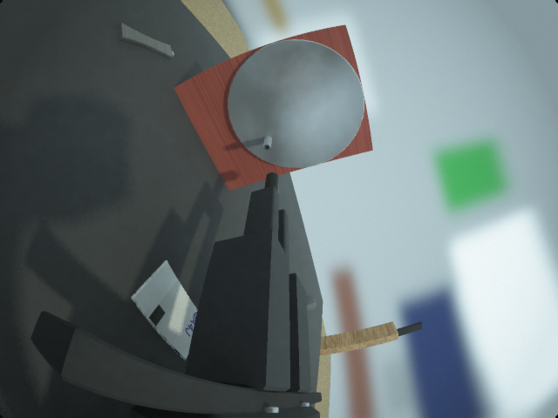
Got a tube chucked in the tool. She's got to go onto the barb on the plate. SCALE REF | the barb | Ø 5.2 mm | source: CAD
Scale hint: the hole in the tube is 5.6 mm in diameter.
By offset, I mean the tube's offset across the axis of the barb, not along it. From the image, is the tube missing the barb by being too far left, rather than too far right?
No

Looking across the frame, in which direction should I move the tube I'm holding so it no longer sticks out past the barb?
To the left.

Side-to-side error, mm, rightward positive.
6 mm

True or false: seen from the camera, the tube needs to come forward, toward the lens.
True
